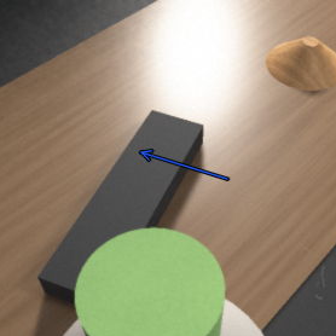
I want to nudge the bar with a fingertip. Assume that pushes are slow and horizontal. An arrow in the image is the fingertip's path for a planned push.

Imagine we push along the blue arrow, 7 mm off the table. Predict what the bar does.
It slides, and turns counterclockwise by about 25° (seen from above).
